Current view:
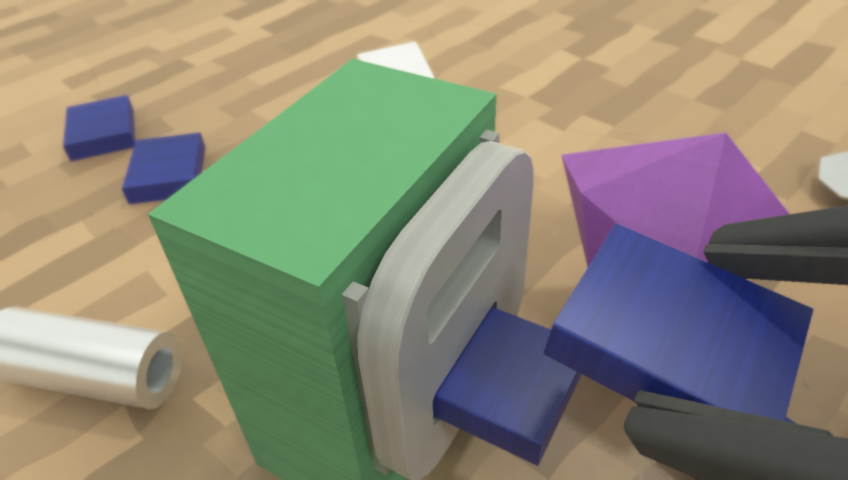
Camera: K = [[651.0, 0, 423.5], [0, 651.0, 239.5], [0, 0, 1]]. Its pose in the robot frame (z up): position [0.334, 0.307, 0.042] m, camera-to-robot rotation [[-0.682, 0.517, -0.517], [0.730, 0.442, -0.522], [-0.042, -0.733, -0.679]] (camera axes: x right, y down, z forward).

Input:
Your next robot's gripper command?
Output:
Tilt the grasped block's tail end 6° up in the image and 3° toward the camera, pivoting on its leading end. Shift the grasped block 4.5 mm down in the image and 5.3 mm away from the camera. Then guide it straight in.
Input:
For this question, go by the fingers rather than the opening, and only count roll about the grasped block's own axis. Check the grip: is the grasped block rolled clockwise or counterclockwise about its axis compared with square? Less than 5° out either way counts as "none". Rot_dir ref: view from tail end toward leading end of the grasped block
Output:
clockwise
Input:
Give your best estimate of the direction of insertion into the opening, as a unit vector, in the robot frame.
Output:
[0.23, -0.97, 0.00]
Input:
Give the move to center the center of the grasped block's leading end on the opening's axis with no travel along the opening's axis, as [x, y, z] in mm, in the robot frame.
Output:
[-0.2, 0.0, -6.9]
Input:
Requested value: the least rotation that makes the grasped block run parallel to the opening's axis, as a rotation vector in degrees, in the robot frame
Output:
[6, 1, 2]
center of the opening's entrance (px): (467, 273)
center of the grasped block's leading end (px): (581, 285)
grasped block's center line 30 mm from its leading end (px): (784, 381)
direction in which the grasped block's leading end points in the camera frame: [-0.84, -0.42, 0.34]
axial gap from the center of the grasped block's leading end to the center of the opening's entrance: 19.5 mm
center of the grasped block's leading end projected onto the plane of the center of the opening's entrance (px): (466, 244)
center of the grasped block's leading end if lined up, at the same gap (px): (576, 314)
